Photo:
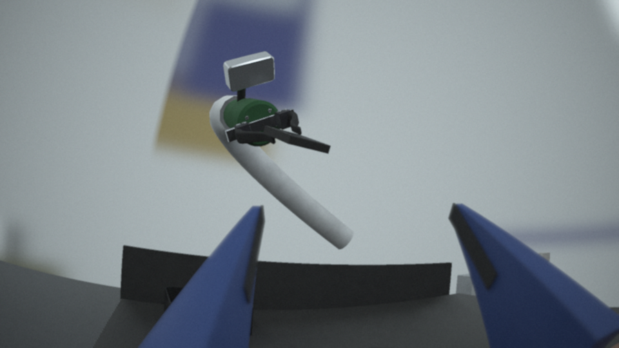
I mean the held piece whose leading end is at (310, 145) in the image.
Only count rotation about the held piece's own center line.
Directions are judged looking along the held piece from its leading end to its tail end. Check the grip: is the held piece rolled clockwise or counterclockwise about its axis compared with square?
Clockwise

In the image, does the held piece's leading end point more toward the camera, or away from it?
Toward

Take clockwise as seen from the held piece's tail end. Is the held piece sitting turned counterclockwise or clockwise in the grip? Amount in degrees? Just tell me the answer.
Counterclockwise, 32 degrees
